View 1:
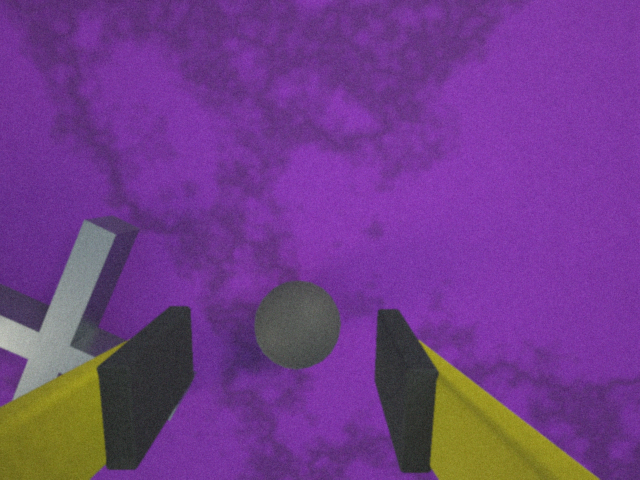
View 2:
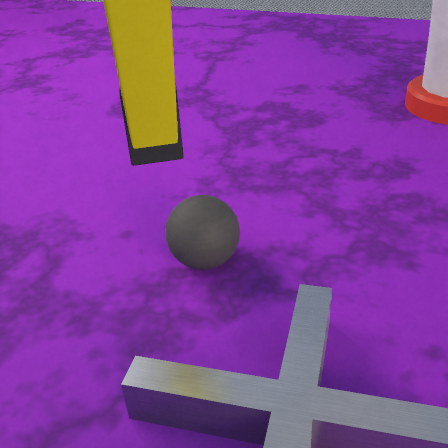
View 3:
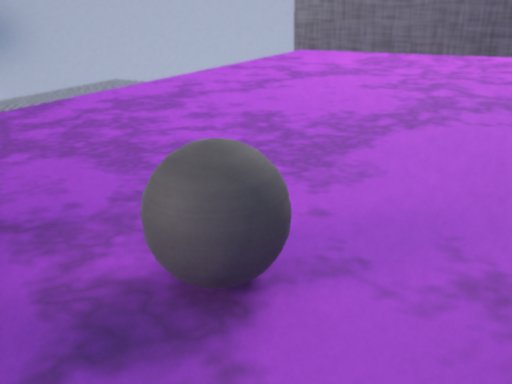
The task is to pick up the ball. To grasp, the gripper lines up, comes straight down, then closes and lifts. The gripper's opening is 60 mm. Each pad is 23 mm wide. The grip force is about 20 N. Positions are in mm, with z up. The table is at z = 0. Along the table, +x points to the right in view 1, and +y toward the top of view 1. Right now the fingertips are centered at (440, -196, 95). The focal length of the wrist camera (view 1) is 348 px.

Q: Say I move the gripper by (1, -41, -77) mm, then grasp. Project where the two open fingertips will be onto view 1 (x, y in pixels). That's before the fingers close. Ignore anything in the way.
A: (247, 349) and (353, 351)

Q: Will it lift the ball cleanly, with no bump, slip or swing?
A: Yes

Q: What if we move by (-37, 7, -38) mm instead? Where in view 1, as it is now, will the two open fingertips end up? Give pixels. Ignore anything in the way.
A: (136, 288) and (275, 290)

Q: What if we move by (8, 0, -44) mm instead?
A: (244, 299) and (377, 301)

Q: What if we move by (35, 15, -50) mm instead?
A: (304, 263) and (434, 265)

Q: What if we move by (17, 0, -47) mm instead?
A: (266, 297) and (396, 299)

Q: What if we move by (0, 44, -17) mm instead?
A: (202, 205) and (370, 208)

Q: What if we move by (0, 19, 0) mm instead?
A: (189, 287) and (377, 289)
